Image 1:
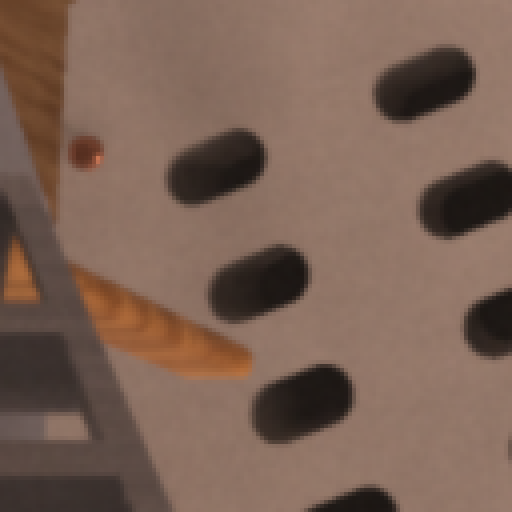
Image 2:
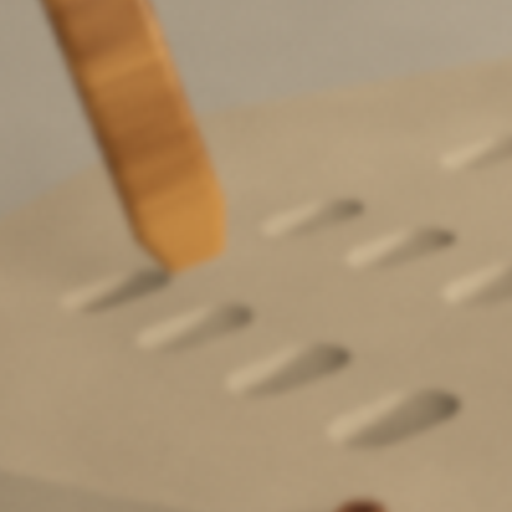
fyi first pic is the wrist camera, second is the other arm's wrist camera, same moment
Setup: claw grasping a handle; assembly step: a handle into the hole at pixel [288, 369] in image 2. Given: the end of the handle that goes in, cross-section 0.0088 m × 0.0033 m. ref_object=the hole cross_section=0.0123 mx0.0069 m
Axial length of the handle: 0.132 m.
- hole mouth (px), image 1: (301, 404)
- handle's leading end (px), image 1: (229, 368)
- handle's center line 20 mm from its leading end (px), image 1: (150, 332)
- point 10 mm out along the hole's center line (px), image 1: (287, 412)
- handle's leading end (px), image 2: (196, 263)
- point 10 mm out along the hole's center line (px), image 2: (280, 265)
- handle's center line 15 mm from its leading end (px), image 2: (134, 102)
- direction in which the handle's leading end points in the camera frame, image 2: [0.38, 0.88, 0.29]
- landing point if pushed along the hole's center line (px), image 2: (207, 364)
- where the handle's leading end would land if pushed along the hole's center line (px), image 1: (246, 362)
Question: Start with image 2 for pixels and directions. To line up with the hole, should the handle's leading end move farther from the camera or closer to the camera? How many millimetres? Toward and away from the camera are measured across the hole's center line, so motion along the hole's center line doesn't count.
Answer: 2.9 mm closer
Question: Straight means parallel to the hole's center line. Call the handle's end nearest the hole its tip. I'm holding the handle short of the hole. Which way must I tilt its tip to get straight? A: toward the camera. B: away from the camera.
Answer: B
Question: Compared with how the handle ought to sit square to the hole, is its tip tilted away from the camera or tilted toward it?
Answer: Toward it
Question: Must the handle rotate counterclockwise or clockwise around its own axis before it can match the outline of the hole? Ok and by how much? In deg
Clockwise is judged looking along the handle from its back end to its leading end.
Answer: 22° counterclockwise
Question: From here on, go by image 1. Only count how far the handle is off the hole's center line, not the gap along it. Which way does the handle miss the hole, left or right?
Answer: left
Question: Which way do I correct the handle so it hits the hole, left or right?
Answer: right
